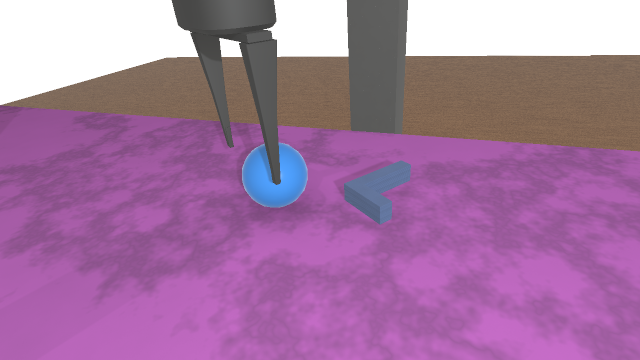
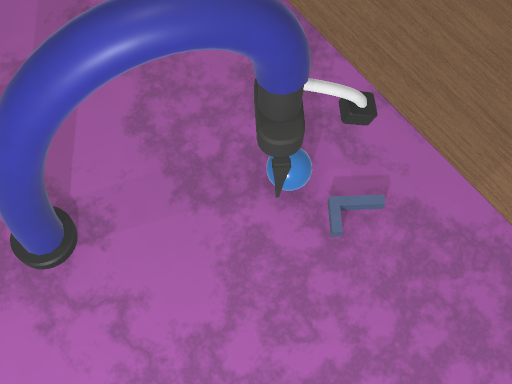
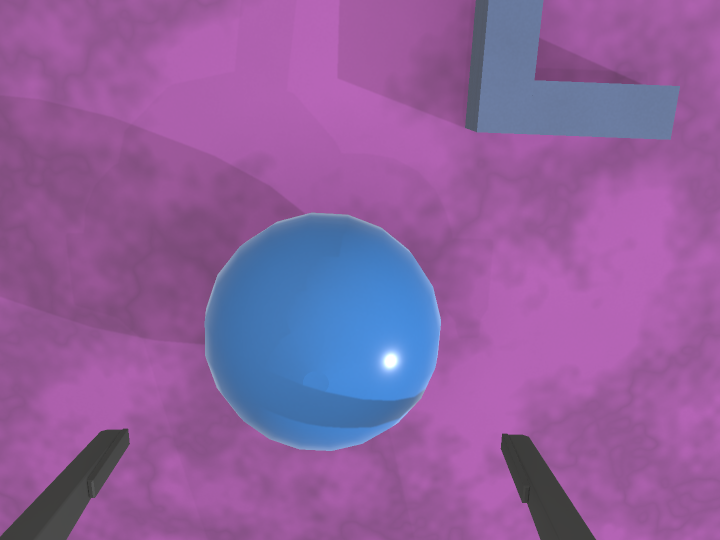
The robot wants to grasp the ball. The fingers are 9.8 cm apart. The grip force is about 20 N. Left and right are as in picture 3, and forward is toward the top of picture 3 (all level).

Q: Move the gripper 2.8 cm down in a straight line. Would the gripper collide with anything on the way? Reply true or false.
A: false
